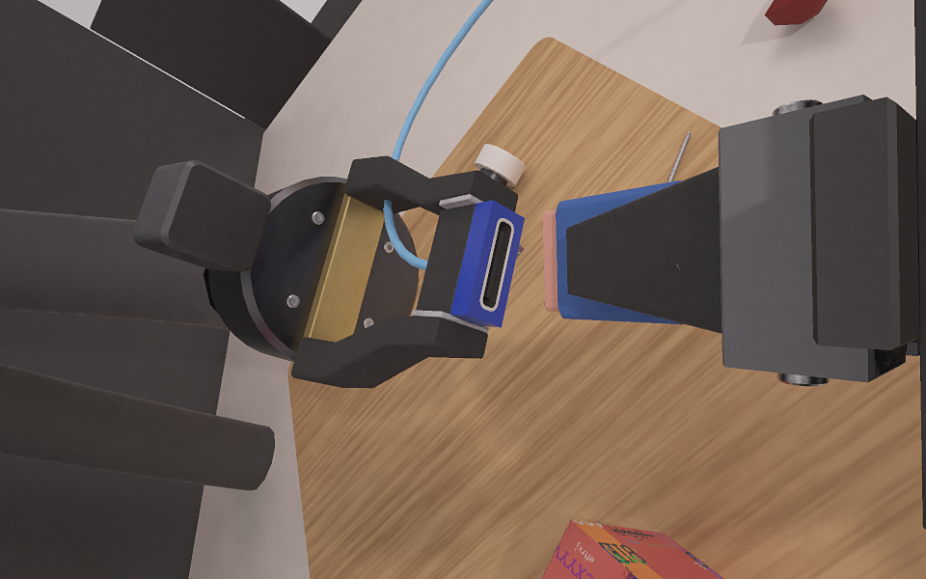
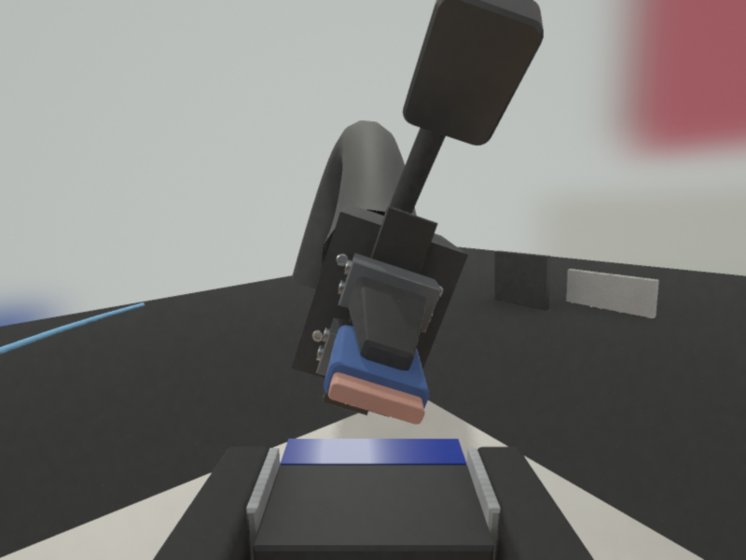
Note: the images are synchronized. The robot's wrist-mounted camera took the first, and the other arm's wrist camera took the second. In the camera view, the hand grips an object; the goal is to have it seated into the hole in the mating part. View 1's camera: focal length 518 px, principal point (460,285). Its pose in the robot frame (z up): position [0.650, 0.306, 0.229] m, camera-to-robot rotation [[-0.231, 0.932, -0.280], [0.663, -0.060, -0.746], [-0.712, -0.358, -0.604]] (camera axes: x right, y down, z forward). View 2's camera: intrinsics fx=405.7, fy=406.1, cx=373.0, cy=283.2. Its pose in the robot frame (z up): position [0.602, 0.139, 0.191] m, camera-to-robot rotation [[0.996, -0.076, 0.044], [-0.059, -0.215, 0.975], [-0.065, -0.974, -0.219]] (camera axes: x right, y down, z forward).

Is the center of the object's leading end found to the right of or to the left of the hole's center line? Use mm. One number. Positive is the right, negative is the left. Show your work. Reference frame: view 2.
Leading end at (376,404), hole at (373,468)
Gap along the axis ≈ 20.3 mm
Pushed straight in, it lands at (377,459)
Its miss has a component of 4.4 px to the right
Scale that way ≈ 5.17 px/mm
Offset = 4.4 / 5.17 = 0.9 mm
So: 0.9
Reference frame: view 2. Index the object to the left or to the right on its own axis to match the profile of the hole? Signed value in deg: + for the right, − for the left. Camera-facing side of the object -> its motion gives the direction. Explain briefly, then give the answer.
Across its leading end, its midline runs from (329,390) to (423,418)
Matched to the hole, that would run from (327,404) to (426,404)
So it's rolled about 19° to the right
So: -19
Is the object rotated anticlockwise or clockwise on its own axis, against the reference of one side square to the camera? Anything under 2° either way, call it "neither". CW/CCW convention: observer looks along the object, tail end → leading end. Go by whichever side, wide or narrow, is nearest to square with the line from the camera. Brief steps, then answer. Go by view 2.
Across its leading end, its midline runs from (329,390) to (423,418)
Square to the camera, that would run from (327,405) to (426,403)
So it's rolled about 20° anticlockwise
So: Anticlockwise
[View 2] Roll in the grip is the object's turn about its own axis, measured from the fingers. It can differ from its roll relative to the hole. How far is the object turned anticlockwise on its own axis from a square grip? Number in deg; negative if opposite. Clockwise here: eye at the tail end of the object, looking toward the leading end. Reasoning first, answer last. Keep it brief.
Across its leading end, its midline runs from (329,390) to (423,418)
Square in the fingers, that would run from (329,390) to (423,418)
So it's rolled about 0°
So: 0
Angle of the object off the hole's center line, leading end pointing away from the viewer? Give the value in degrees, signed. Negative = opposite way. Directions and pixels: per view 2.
0
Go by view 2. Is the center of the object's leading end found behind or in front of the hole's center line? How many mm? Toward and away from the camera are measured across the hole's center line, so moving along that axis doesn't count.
In front, 2.0 mm
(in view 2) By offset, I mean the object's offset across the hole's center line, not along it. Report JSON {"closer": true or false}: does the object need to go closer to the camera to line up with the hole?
{"closer": false}
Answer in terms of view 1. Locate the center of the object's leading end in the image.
(549,261)
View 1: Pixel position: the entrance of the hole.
(497,264)
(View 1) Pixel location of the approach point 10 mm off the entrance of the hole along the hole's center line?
(524,262)
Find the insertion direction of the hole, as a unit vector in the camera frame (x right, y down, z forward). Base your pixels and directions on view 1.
[-0.64, 0.01, 0.77]
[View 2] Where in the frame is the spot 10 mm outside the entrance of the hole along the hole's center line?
(373,437)
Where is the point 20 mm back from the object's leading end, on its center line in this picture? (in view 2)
(376,368)
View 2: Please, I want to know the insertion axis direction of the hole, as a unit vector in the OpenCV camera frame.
[0.00, 0.23, -0.97]
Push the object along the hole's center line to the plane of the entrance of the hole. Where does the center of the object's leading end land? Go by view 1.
(491,264)
